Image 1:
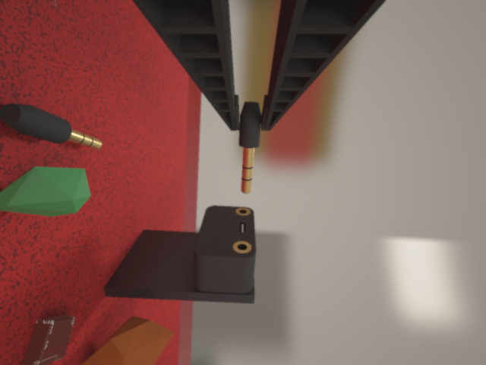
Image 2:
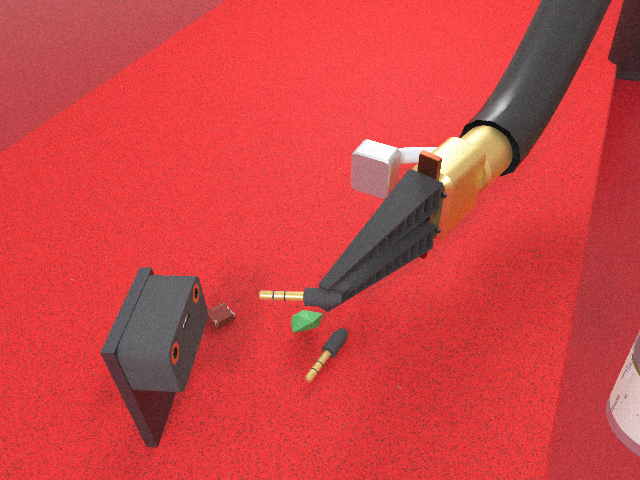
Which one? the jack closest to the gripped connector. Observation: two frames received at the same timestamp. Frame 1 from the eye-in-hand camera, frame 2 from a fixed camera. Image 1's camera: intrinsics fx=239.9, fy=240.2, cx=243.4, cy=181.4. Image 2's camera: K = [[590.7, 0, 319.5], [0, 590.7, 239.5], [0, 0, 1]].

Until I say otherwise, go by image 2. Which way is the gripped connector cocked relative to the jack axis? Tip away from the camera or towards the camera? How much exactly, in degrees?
0°
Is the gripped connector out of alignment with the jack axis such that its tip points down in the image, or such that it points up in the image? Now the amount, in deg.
0°
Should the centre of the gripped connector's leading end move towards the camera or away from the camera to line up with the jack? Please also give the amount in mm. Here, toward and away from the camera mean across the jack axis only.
0.1 mm towards
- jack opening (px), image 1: [242, 247]
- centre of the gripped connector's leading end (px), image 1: [245, 192]
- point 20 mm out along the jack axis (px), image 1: [243, 222]
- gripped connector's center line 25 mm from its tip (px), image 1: [248, 153]
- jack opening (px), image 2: [196, 293]
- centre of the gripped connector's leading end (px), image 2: [259, 295]
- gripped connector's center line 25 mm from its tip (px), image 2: [297, 296]
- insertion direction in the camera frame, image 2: [-0.99, -0.02, 0.11]
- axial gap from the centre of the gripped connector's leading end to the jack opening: 42.7 mm
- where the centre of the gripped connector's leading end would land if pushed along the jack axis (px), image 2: [196, 293]
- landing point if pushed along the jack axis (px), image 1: [242, 247]
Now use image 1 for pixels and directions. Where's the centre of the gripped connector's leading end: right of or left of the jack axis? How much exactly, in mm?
0.0 mm
